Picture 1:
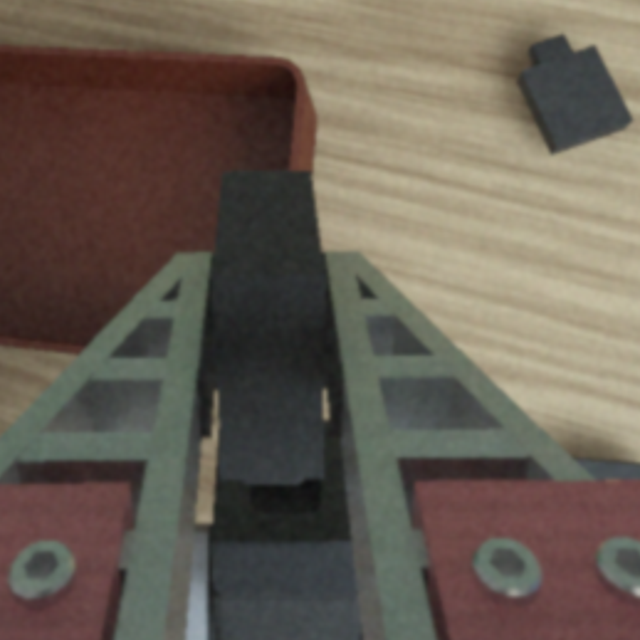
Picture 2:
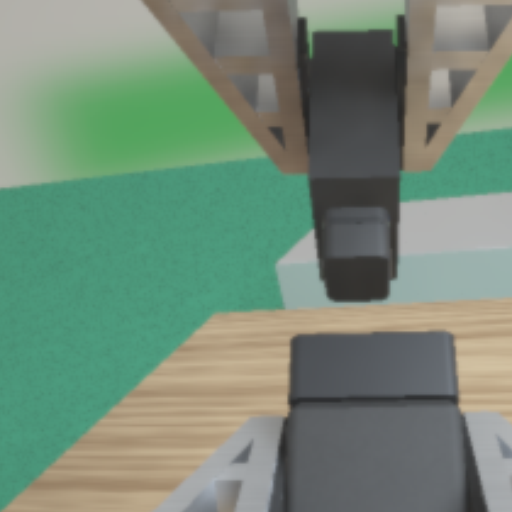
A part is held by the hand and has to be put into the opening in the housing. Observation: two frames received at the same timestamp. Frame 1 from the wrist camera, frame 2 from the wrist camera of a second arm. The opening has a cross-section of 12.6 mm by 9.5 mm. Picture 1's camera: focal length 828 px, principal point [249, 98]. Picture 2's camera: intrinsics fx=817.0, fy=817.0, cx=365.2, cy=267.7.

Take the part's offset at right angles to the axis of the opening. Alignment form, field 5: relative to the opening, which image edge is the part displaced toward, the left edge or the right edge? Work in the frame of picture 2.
Left edge
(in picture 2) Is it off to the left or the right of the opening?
left
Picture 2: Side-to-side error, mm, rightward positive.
-1.9 mm
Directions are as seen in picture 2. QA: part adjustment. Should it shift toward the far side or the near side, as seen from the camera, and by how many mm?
Far side, 6.1 mm
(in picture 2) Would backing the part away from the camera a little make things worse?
No
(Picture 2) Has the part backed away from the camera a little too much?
No
